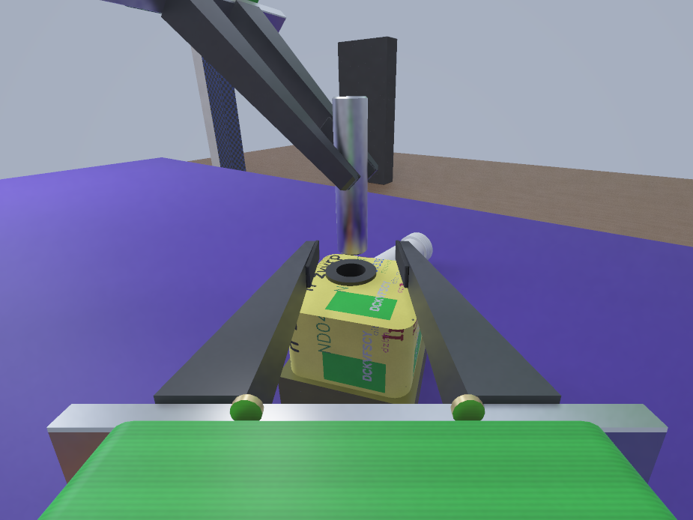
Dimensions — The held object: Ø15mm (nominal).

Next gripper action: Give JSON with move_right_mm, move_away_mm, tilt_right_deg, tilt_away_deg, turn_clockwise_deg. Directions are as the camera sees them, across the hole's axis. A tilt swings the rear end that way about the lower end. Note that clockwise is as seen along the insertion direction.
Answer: {"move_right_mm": -1.0, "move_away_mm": 0.5, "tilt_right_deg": 0, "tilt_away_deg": 0, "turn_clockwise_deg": 0}
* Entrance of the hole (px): x=350, y=269
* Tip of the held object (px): x=352, y=249
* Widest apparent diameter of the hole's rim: 29 px
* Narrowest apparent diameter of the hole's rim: 14 px
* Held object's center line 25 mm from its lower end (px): x=351, y=201
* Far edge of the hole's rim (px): x=350, y=263
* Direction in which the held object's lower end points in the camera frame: [0.01, 0.91, 0.41]
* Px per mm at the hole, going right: 1.9
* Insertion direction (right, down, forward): [0.01, 0.91, 0.41]
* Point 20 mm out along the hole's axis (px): x=350, y=233
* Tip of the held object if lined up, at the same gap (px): x=350, y=249
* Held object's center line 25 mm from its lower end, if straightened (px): x=351, y=201
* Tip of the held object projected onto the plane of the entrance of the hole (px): x=352, y=270
